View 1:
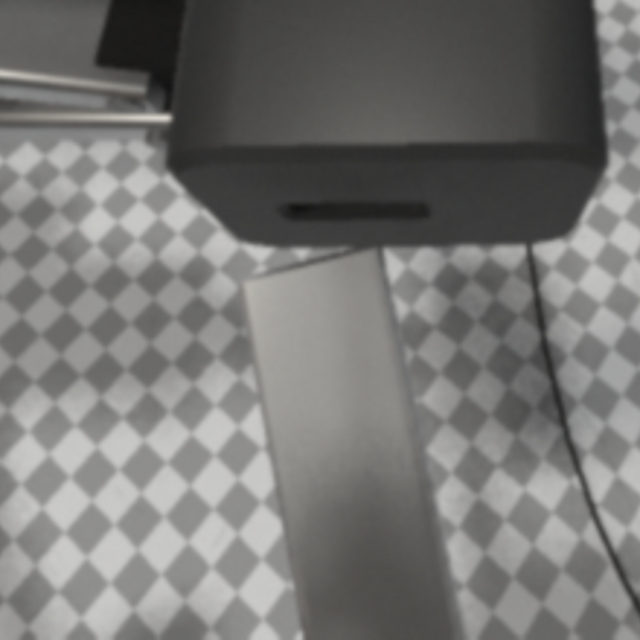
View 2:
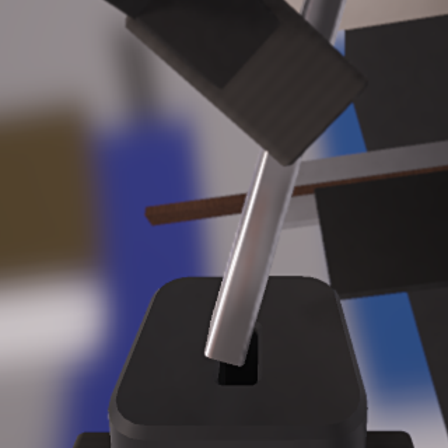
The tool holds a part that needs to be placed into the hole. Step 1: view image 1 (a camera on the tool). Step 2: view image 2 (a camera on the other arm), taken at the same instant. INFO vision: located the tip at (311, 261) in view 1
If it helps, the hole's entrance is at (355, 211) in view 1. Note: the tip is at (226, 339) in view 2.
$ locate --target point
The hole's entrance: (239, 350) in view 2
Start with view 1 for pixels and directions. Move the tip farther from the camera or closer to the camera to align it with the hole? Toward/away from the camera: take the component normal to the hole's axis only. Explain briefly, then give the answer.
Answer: View 1: tip at (311, 261), hole at (355, 211)
View 2: tip at (226, 339), hole at (239, 350)
Let g be the gap along the axis, d the offset away from view 1's camera, and s the offset to the right in view 1
s ≈ -3.5 mm
In view 1 it looks 4.0 mm out along the axis: 0.98 g + 0.22 d = 4.0
In view 2 it looks -1.8 mm across the axis (right is positive): 0.98 d + 0.19 s = -1.8
Solving: g = 4.3 mm, d = -1.2 mm
Answer: farther

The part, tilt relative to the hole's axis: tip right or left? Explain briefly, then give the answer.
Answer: Tip at (311, 261)
20 mm back along its center line: (364, 523)
If it were straight, that would be at (293, 552)
The difference has a component of 70.2 px right
At about 13.48 px/mm, that's 70.2 / 13.48 = 5.2 mm
Its back end leans asin(5.2 / 20) = 15° that way, so its tip points left
Answer: left

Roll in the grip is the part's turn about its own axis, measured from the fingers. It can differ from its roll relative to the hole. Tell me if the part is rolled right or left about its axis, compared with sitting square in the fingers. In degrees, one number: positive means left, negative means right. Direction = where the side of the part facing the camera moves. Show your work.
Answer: Across its tip, its midline runs from (241, 280) to (380, 243)
Square in the fingers, that would run from (241, 279) to (380, 244)
So it's rolled about 2° right
Answer: -2

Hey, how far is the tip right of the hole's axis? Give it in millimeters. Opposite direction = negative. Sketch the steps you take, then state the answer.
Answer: Tip at (311, 261), hole at (355, 211)
Gap along the axis ≈ 4.4 mm
Pushed straight in, it lands at (314, 208)
Its miss has a component of 40.9 px left
Scale that way ≈ 11.81 px/mm
Offset = 40.9 / 11.81 = 3.5 mm
Answer: -3.5

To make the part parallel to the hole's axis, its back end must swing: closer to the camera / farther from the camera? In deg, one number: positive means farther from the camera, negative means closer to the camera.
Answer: -15

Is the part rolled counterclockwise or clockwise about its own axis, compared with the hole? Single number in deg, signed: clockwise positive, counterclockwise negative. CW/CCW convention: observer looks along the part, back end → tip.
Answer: 0

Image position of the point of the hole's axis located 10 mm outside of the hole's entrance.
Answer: (350, 337)

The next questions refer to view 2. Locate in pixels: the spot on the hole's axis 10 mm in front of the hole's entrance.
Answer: (238, 288)

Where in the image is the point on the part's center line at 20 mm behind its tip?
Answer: (266, 199)

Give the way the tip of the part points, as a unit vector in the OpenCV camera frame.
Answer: [-0.28, 0.96, -0.04]

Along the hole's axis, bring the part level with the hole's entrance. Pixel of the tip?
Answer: (227, 367)
